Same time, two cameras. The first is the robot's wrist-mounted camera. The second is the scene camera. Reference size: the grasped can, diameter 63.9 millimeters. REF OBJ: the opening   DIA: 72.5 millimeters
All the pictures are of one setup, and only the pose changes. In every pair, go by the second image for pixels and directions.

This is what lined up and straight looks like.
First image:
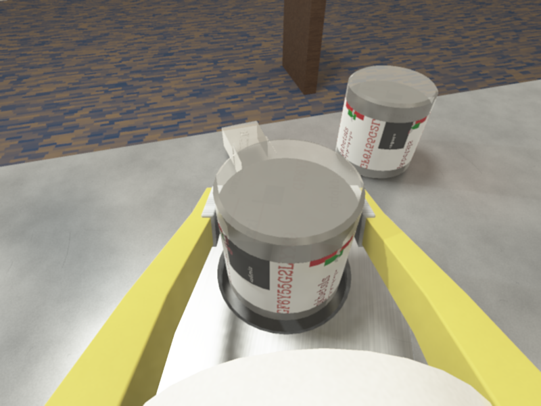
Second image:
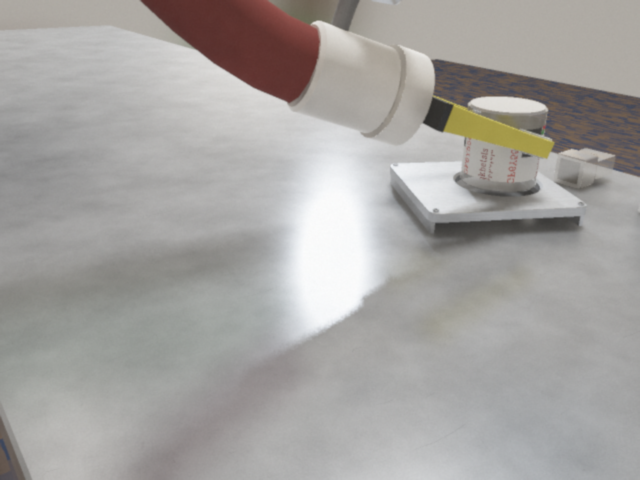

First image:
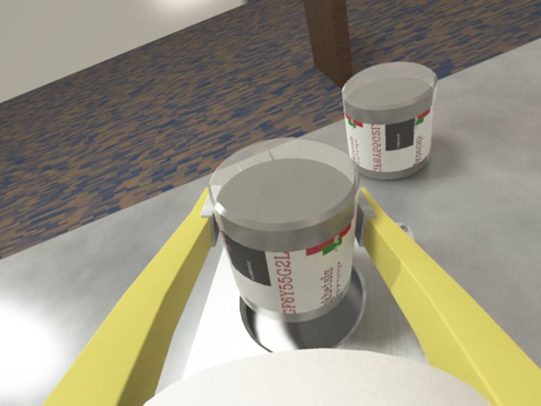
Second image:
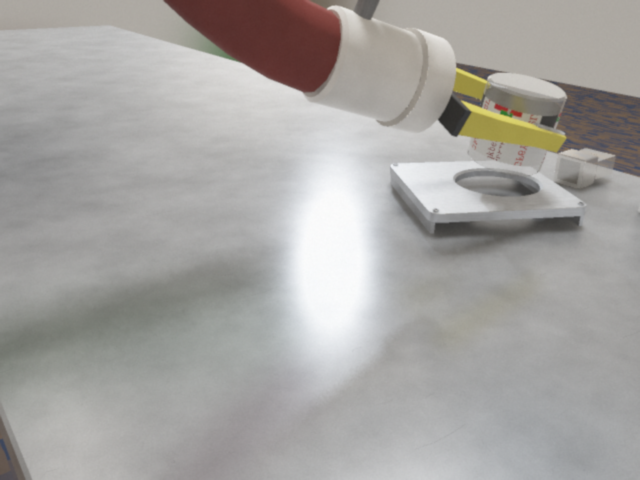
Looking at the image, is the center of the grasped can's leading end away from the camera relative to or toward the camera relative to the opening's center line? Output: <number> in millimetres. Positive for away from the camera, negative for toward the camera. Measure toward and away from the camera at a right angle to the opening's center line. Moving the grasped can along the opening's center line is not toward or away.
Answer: 2
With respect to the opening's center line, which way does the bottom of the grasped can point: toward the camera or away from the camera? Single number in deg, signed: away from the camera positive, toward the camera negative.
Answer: 5
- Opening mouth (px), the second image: (497, 181)
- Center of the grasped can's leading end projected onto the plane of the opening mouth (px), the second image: (500, 181)

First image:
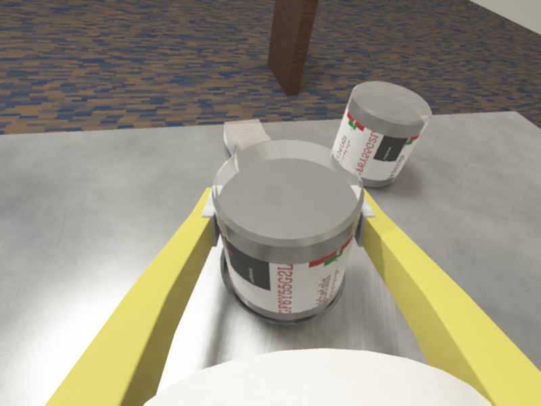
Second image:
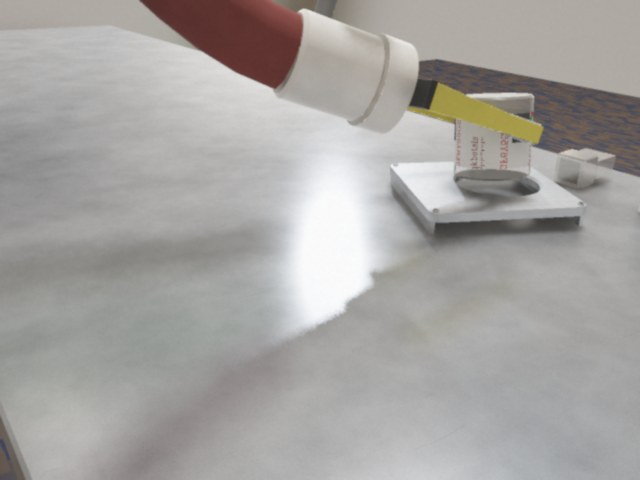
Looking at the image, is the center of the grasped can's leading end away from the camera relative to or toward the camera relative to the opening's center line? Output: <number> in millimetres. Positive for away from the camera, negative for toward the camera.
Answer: -4
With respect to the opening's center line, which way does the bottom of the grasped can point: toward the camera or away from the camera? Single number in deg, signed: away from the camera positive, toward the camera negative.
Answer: -8
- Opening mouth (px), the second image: (497, 181)
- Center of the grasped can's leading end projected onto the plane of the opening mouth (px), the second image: (490, 182)

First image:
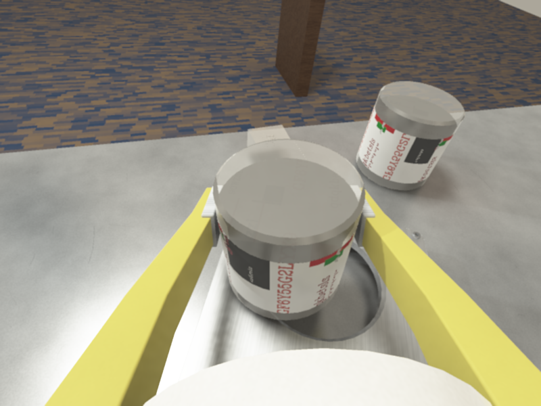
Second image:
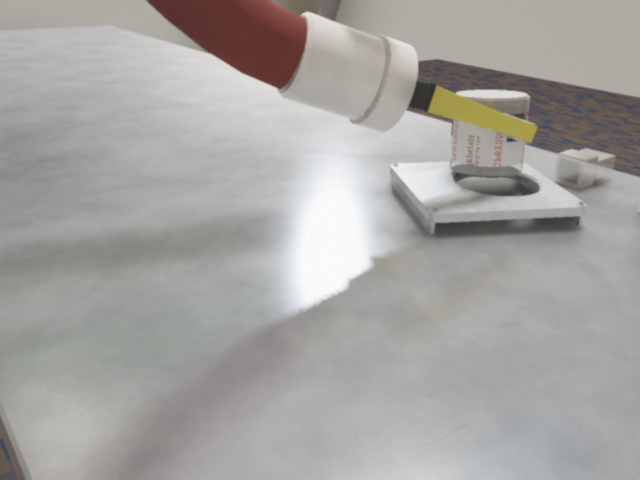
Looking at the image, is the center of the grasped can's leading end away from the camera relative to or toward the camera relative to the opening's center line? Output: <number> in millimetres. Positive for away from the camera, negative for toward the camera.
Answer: 19
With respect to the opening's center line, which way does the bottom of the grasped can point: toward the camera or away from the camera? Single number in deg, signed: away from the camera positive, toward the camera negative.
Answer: -4
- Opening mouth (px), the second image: (497, 181)
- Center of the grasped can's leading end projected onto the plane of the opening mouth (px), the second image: (485, 173)

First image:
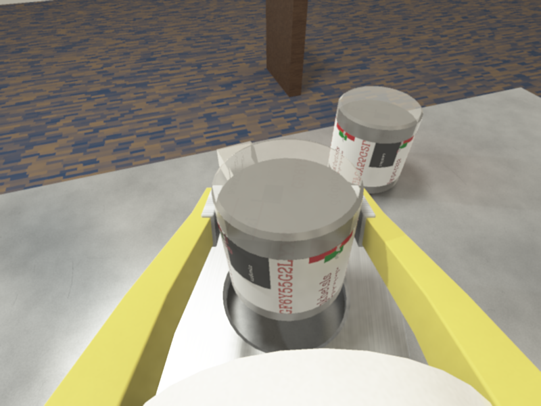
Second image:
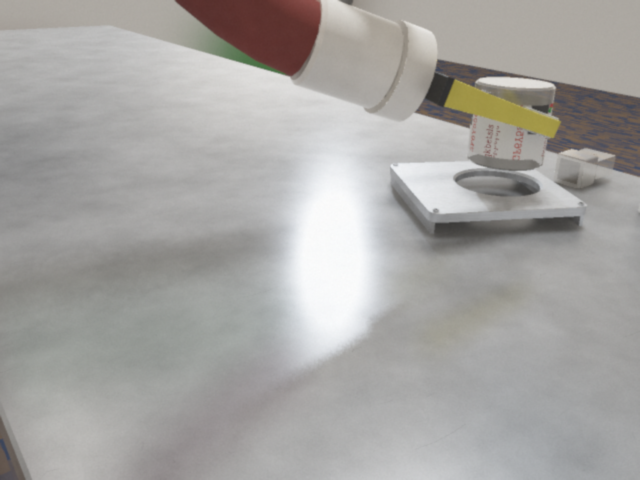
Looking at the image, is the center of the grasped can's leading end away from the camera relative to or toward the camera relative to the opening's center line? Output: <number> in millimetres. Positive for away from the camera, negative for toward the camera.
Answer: 2
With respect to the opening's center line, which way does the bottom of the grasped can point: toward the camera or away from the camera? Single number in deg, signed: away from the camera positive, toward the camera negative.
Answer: -3
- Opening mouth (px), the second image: (497, 181)
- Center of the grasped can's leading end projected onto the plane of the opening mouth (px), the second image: (501, 181)

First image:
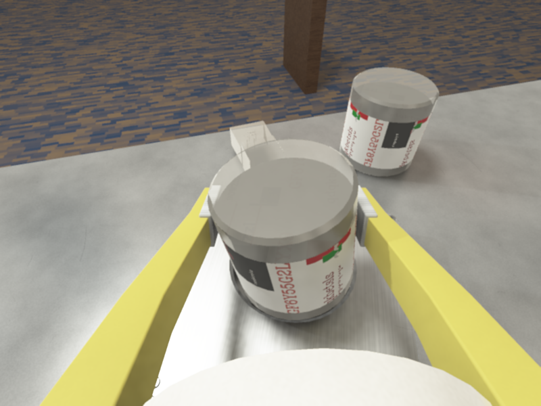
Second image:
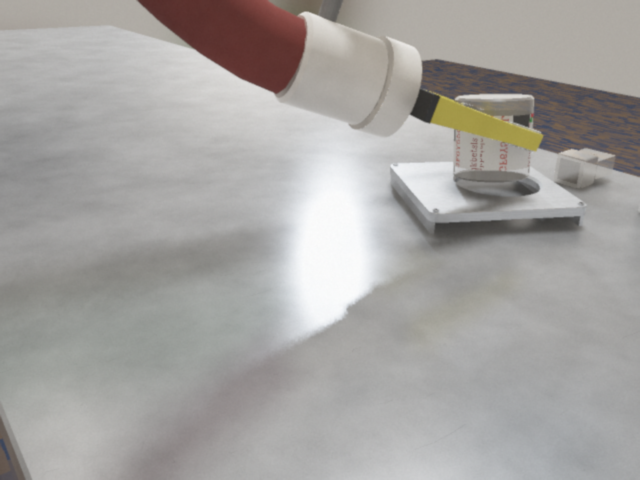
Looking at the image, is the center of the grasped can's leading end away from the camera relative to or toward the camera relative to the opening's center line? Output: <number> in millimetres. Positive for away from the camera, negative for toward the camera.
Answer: -6
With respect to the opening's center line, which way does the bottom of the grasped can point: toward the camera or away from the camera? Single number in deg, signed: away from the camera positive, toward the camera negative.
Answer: -7
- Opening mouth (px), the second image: (497, 181)
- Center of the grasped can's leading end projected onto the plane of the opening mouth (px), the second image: (489, 182)
